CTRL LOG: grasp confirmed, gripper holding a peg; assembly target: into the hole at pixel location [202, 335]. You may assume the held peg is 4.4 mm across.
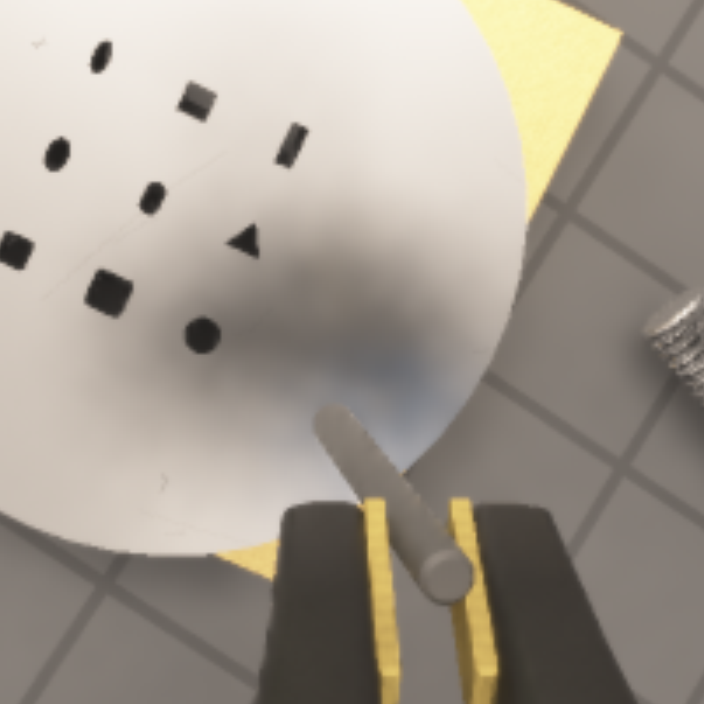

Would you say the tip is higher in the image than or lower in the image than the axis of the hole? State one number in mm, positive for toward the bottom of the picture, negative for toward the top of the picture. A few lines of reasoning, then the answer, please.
Tip at (332, 423), hole at (202, 335)
Gap along the axis ≈ 44.6 mm
Pushed straight in, it lands at (316, 327)
Its miss has a component of 7.7 px toward the top of the picture
Scale that way ≈ 7.38 px/mm
Offset = 7.7 / 7.38 = 1.0 mm
Answer: -1.0

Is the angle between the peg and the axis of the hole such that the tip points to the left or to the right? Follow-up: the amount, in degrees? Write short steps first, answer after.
Tip at (332, 423)
30 mm back along its center line: (405, 521)
If it were straight, that would be at (349, 524)
The difference has a component of 56.0 px to the right
At about 11.86 px/mm, that's 56.0 / 11.86 = 4.7 mm
Its rear end leans asin(4.7 / 30) = 9° that way, so its tip points to the left
Answer: 9° left

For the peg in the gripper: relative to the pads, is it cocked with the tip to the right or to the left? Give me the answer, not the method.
Left
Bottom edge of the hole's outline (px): (202, 353)
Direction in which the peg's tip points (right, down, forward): [-0.18, -0.14, 0.97]
